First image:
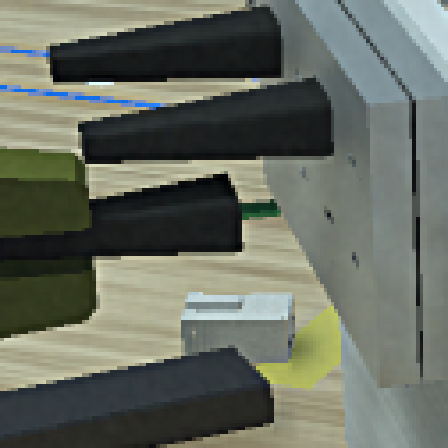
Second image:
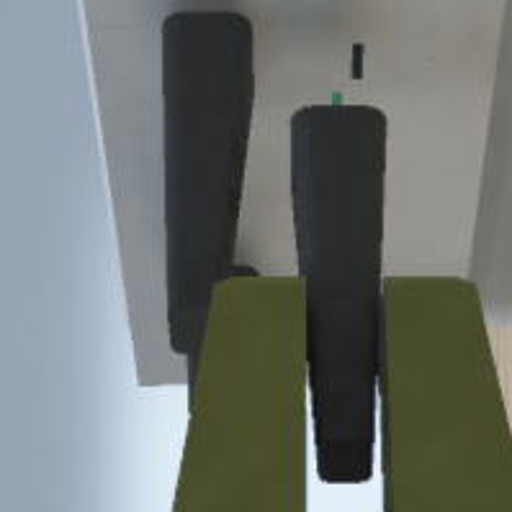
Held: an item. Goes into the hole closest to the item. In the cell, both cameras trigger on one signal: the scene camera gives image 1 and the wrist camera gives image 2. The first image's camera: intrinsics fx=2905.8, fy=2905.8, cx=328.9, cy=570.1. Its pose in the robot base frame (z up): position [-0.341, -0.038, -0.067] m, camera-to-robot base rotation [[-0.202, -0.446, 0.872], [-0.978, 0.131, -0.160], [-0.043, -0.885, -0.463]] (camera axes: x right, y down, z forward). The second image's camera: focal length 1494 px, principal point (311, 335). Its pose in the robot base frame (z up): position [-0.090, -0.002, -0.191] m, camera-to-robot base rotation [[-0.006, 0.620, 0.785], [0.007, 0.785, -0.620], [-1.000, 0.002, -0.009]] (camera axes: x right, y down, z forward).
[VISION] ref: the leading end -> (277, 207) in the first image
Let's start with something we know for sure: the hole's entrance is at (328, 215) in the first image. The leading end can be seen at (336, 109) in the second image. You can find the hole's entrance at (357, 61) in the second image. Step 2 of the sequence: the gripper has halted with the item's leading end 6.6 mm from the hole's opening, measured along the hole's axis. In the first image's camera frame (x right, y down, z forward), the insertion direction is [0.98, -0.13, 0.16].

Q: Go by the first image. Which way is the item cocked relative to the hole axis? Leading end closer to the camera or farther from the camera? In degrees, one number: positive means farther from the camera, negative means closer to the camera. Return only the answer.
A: 0

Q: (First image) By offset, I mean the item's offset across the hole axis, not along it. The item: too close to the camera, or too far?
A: Too close

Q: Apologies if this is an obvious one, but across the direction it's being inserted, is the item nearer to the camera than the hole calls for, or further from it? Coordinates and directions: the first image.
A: nearer

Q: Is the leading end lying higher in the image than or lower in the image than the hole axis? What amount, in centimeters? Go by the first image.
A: 0.16 cm higher

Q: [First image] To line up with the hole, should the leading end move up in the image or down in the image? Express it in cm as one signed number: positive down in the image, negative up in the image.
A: 0.16
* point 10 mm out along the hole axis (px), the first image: (250, 224)
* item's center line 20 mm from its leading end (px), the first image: (118, 225)
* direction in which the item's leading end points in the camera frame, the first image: [0.98, -0.13, 0.16]
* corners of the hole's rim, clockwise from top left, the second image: (352, 43), (363, 43), (362, 79), (351, 79)
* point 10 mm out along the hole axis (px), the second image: (360, 142)
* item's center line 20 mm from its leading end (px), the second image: (341, 290)
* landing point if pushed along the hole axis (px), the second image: (335, 57)
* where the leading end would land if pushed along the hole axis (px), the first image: (328, 201)

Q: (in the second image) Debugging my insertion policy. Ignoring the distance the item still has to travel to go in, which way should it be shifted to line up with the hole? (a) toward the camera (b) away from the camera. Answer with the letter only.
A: b

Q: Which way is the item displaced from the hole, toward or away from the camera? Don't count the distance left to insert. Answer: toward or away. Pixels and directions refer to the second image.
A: toward
